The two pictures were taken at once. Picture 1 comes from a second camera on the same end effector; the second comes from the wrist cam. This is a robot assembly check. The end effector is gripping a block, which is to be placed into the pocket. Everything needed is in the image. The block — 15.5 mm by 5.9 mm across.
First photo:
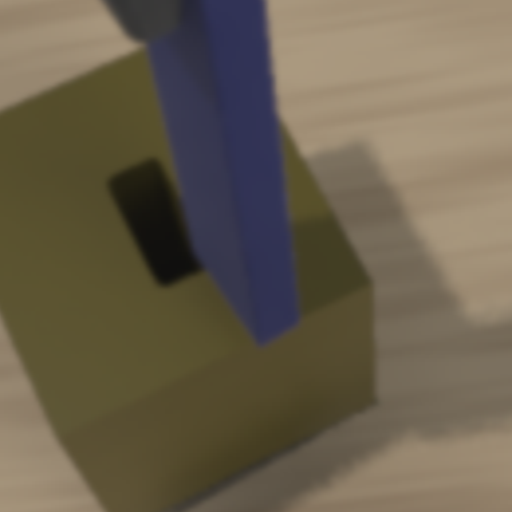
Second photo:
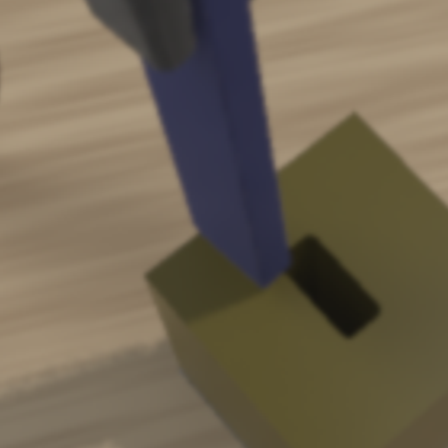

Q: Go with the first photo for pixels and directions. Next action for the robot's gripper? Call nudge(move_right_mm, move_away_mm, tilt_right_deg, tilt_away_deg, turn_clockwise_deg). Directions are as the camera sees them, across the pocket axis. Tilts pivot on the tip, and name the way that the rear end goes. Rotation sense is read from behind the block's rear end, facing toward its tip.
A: nudge(-8.3, 12.0, -1, -1, 6)
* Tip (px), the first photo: (246, 285)
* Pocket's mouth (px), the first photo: (158, 221)
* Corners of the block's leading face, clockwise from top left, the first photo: (192, 249), (234, 224), (301, 322), (259, 348)
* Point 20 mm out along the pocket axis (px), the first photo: (136, 153)
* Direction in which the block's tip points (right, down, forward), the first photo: [-0.02, 0.42, 0.91]
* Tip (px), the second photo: (241, 243)
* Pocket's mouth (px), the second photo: (328, 285)
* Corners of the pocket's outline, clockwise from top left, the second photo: (272, 261), (311, 230), (385, 310), (347, 343)
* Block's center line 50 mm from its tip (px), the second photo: (205, 92)
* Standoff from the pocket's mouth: 1.5 mm
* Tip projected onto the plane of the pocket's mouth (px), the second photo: (242, 247)
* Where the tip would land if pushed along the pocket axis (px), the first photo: (247, 290)
